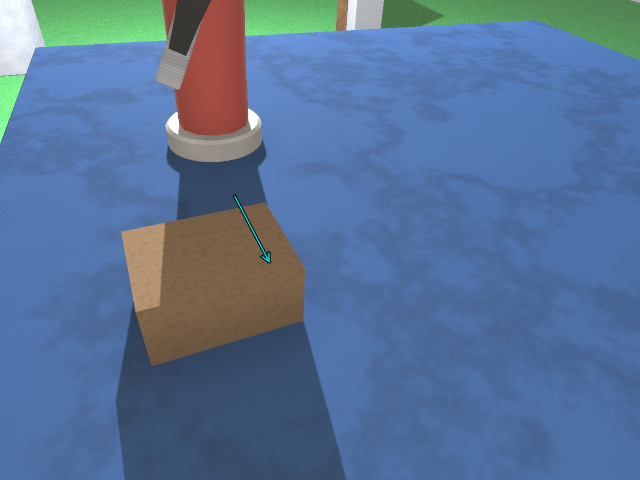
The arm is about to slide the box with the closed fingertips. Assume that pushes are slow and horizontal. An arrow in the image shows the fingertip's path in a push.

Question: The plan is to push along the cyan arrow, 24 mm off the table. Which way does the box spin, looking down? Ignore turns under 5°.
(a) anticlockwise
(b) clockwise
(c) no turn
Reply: b
